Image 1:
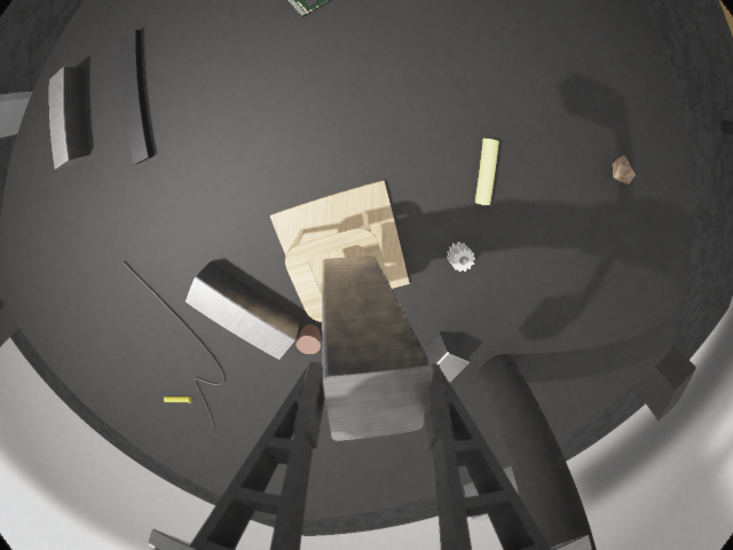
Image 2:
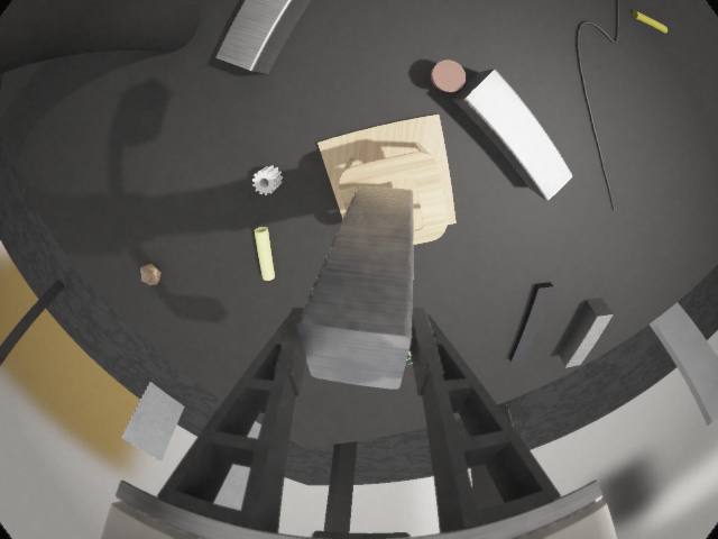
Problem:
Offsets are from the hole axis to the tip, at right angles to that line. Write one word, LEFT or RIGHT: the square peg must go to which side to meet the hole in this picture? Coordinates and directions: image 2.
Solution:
RIGHT
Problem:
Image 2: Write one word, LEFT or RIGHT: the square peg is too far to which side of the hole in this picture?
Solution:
LEFT
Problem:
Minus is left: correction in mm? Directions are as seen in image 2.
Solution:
5.4 mm
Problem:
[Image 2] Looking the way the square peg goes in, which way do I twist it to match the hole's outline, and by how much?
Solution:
Counterclockwise, 15°
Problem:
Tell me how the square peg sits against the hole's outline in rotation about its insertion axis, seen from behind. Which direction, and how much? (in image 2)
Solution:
Clockwise, 15 degrees
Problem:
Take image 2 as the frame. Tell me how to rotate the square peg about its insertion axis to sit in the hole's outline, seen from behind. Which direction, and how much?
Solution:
Counterclockwise, 15 degrees
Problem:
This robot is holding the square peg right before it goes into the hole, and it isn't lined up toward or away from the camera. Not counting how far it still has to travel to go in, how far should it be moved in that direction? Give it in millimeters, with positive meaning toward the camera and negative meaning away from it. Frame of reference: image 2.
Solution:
-1.3 mm
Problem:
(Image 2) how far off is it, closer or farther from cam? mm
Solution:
closer, 1.3 mm
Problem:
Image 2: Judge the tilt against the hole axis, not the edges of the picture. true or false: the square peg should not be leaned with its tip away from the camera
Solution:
false
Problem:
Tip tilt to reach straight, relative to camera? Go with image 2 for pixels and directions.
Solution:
4° away from the camera.
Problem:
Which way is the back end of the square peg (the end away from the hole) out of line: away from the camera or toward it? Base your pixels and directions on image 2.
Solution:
Away from the camera
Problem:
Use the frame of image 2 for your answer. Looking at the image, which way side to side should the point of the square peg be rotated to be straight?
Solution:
Left
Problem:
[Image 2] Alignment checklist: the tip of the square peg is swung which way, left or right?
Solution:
right
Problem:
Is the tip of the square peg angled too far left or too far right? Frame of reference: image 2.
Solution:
Too far right
